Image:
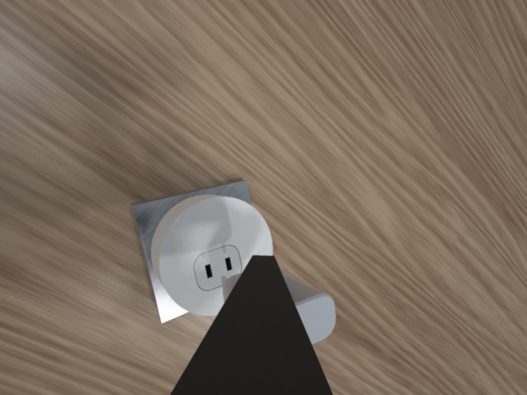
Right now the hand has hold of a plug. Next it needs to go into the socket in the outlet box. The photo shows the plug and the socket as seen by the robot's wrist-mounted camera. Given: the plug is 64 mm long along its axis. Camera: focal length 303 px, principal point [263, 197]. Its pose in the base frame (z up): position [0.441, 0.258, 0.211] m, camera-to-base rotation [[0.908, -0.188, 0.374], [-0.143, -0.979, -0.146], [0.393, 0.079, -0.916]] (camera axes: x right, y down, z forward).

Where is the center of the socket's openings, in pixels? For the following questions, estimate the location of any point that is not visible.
[218, 267]
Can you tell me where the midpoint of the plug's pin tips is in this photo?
[233, 278]
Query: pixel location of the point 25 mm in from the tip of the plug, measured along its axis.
[255, 292]
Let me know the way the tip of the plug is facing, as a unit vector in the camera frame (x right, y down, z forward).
[-0.49, -0.02, 0.87]
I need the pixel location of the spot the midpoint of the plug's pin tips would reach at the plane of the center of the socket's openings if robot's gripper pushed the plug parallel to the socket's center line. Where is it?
[220, 268]
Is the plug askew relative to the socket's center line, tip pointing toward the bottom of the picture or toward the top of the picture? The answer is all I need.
down
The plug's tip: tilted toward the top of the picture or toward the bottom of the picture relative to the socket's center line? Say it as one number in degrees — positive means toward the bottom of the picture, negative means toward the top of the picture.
2
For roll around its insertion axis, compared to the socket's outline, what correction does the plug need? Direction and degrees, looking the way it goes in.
Counterclockwise 6°
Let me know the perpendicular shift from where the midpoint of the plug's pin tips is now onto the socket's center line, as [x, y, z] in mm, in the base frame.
[-0.6, 0.9, 0.1]
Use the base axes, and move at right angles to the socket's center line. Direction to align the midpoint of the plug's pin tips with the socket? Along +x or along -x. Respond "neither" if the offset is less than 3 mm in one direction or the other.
neither
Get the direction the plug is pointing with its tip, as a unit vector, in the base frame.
[-0.12, -0.04, -0.99]
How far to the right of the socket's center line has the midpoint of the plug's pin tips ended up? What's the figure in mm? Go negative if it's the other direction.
0.7
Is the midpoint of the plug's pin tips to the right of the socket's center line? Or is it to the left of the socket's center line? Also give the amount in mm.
0.7 mm right
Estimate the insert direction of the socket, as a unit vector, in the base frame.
[-0.11, 0.00, -0.99]
